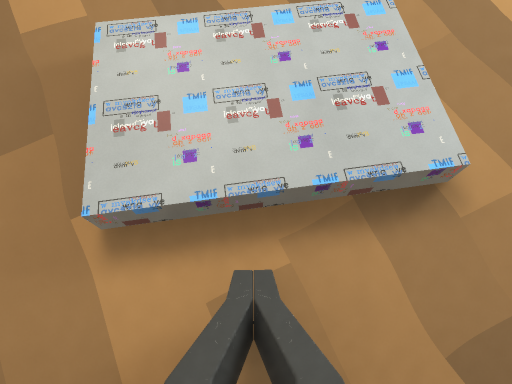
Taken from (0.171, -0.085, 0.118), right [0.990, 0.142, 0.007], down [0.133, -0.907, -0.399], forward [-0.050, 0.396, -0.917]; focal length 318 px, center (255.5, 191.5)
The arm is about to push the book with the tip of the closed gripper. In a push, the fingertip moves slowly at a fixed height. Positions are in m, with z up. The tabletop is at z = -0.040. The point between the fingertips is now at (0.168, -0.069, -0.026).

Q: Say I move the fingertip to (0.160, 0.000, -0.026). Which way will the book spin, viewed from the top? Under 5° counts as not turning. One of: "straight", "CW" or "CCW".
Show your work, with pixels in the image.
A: The push goes from (253, 289) to (257, 150).
In the image, it goes mostly up.
The center of mass is at (262, 98).
The push's line passes through the center of mass.
Pushing up, through the center of mass, slides it with almost no turn.
Answer: straight

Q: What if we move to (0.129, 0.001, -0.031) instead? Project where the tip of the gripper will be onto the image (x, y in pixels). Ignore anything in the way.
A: (200, 147)

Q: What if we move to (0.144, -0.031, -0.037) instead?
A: (218, 208)
